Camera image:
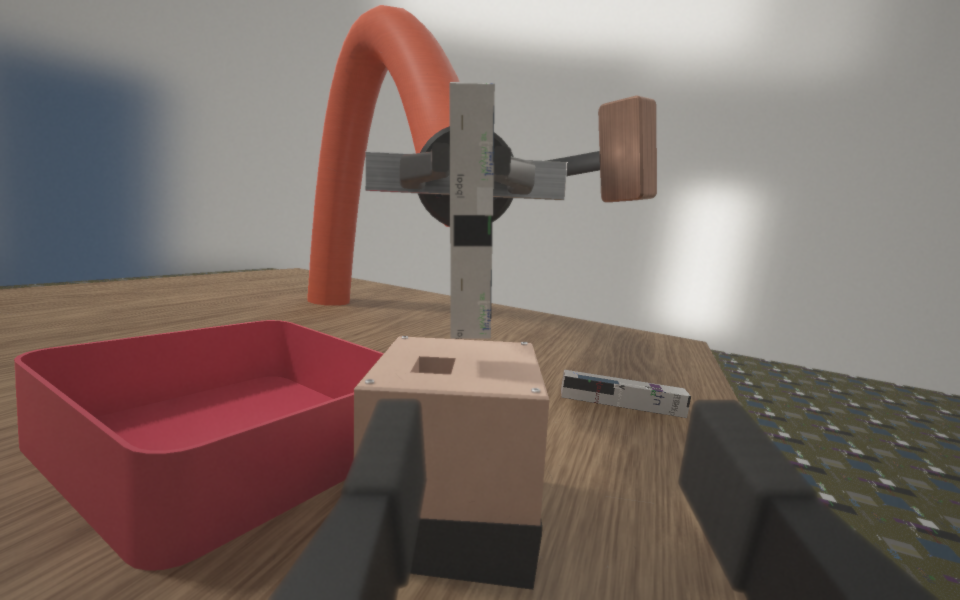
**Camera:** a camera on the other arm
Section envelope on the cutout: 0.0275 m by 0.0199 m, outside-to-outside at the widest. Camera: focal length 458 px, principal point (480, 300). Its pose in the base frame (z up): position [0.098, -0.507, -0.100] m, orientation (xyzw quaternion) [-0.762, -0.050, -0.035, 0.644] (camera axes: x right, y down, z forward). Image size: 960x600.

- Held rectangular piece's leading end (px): (469, 331)
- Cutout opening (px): (434, 364)
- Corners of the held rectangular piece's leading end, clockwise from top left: (452, 324), (486, 324), (489, 338), (451, 339)
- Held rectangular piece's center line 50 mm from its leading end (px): (470, 231)
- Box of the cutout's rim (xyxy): [409, 356, 455, 374]
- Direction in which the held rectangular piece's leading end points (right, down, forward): [-0.01, 0.98, 0.21]
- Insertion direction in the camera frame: [-0.04, 0.99, 0.17]
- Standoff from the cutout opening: 18.5 mm
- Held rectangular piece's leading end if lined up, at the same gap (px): (435, 329)
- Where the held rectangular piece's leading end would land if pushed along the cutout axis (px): (468, 366)

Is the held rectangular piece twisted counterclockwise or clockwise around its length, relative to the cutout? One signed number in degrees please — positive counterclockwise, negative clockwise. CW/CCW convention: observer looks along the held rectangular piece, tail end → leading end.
5

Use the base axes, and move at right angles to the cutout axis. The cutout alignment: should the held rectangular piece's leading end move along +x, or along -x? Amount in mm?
-x, 17.5 mm

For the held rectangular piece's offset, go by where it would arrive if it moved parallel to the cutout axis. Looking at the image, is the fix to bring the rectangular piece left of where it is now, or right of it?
The fix is to bring it left.

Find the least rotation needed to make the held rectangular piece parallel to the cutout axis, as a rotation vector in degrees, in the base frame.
[-3, 2, 0]

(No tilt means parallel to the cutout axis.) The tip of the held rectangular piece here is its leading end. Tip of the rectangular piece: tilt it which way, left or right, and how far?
2° to the left

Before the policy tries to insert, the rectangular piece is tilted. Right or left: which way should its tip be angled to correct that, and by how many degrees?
Left, 2 degrees

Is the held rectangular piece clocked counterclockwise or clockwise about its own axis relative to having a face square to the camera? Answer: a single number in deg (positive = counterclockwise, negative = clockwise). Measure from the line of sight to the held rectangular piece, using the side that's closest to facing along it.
2

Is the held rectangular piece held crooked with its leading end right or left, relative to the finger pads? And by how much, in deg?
Right, 2°

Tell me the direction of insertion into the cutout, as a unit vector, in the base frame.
[0.07, 0.00, -1.00]

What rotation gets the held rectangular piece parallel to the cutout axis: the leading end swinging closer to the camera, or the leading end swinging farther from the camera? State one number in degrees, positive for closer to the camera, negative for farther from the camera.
3
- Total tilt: 3°
